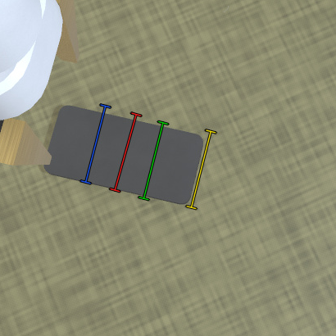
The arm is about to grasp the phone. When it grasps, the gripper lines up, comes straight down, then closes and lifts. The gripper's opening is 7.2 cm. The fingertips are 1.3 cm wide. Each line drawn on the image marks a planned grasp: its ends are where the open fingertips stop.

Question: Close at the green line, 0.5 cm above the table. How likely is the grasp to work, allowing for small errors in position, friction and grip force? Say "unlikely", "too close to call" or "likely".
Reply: likely
